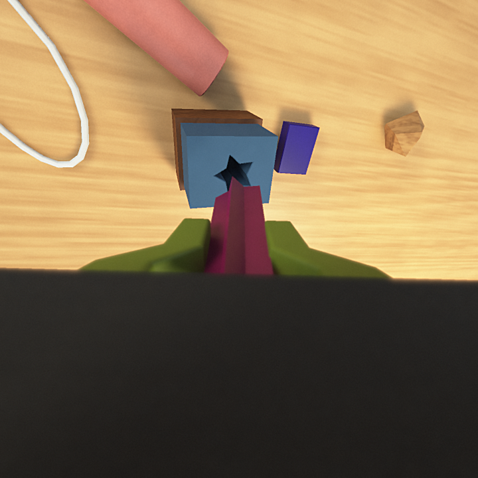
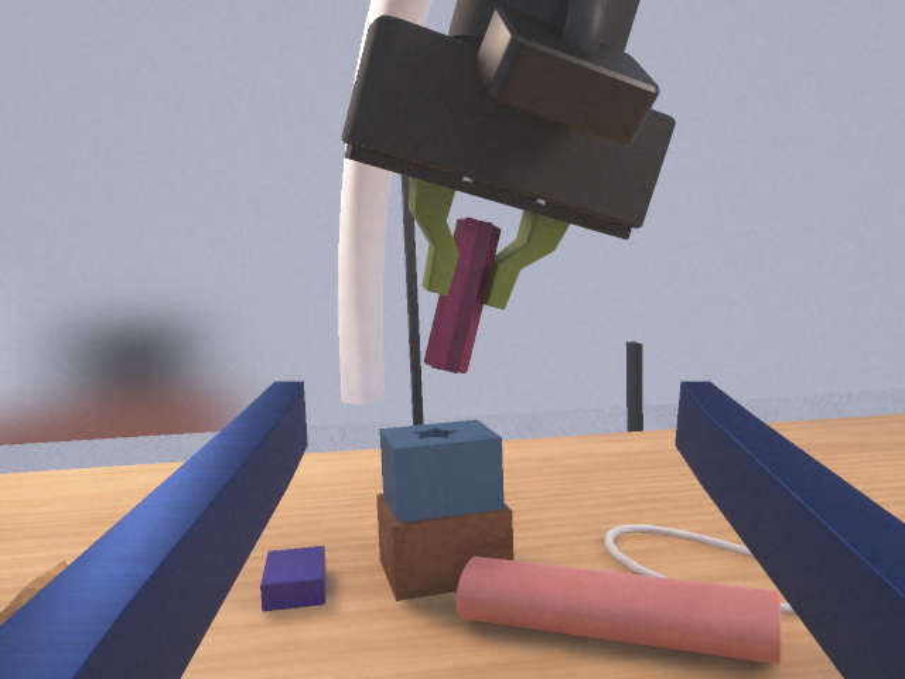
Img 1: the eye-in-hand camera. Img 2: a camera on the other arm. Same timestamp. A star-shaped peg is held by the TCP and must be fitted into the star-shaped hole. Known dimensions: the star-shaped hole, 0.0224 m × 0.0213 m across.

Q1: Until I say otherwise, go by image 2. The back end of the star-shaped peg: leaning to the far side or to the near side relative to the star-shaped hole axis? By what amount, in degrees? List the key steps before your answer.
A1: If it were straight, the star-shaped peg would be seen about 81° from end-on
It's seen about 85° from end-on
Its back end leans 85 - 81 = 4° to the far side, so its leading end points to the near side
Answer: 4 degrees to the far side

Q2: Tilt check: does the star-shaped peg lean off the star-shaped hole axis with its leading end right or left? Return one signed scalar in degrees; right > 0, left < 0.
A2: -16

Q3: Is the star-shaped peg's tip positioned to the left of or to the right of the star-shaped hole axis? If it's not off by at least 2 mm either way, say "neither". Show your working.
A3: Leading end at [444, 369], star-shaped hole at [434, 433]
Gap along the axis ≈ 29.0 mm
Pushed straight in, it lands at [447, 431]
Its miss has a component of 12.6 px right
Scale that way ≈ 2.18 px/mm
Offset = 12.6 / 2.18 = 5.8 mm
Answer: right

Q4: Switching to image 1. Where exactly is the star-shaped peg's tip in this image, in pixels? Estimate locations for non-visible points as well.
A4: [239, 197]

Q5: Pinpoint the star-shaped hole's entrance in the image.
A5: [235, 175]

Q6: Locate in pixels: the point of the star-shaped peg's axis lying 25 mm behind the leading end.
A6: [239, 225]

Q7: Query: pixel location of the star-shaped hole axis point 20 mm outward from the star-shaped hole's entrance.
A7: [245, 189]

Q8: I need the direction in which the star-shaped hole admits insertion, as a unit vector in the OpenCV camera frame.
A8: [-0.27, -0.55, 0.79]

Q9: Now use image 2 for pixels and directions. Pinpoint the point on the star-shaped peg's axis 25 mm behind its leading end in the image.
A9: [457, 316]

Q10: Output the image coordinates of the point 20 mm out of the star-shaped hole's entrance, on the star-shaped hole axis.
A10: [432, 390]

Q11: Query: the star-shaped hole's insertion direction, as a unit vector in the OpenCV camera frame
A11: [0.04, 0.99, 0.12]

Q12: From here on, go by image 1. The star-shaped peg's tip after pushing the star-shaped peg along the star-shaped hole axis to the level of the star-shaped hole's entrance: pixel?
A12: [225, 174]

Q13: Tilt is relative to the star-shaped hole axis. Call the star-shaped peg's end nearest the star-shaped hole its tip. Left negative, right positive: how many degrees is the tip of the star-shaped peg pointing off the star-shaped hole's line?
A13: 16°

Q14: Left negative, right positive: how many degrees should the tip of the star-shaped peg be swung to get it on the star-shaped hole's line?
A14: -16°
